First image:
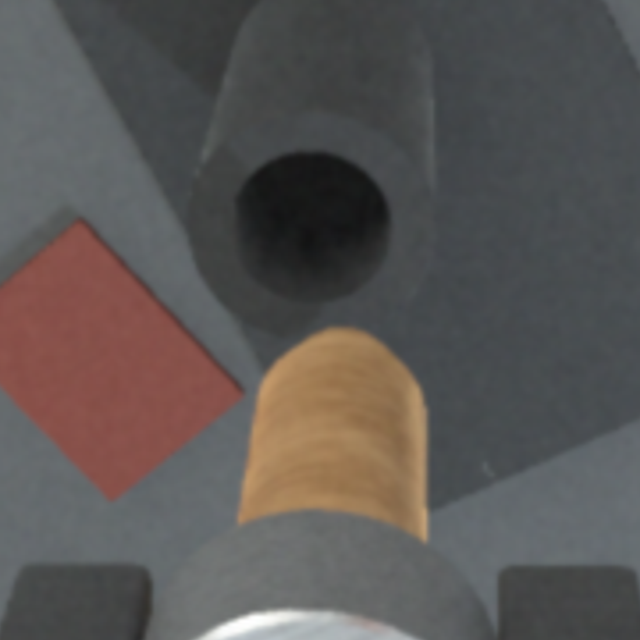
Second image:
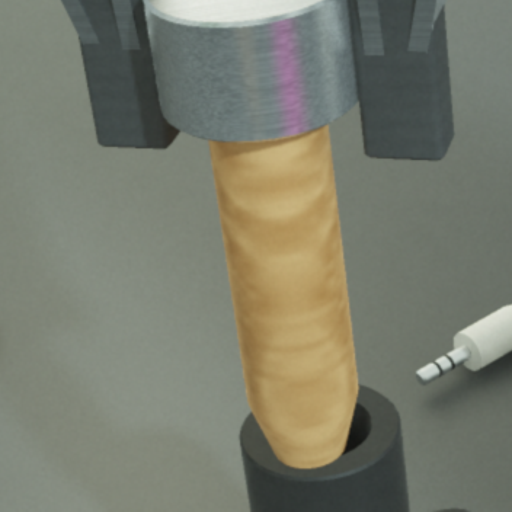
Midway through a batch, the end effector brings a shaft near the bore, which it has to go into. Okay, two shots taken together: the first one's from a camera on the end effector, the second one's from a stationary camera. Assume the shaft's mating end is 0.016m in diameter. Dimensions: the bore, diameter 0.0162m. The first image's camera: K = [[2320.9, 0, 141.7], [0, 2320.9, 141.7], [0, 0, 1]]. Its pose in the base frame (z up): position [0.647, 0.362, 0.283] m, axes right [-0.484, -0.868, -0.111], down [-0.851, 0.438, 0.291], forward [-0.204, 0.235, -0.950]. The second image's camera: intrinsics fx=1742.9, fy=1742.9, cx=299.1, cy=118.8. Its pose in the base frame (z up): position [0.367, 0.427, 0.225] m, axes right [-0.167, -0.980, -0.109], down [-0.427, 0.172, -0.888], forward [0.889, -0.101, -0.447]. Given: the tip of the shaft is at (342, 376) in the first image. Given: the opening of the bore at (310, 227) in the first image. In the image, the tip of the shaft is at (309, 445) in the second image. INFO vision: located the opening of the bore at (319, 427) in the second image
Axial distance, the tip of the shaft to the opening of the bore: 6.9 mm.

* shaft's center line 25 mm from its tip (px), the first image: (334, 486)
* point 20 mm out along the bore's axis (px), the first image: (301, 298)
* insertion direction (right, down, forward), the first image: [0.11, -0.29, 0.95]
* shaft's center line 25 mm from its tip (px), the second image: (290, 300)
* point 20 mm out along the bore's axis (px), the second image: (305, 318)
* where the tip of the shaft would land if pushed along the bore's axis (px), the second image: (314, 483)
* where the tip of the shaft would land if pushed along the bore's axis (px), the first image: (344, 350)
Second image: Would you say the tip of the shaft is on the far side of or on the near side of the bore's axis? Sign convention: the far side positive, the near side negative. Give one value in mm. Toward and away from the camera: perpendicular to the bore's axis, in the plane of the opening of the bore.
-13.4
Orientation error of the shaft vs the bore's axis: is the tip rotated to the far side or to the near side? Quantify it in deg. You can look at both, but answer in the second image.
0°
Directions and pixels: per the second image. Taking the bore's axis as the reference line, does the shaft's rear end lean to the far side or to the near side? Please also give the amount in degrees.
0°
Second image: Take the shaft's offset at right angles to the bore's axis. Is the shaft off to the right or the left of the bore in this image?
The left
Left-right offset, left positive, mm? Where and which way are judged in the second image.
1.8 mm
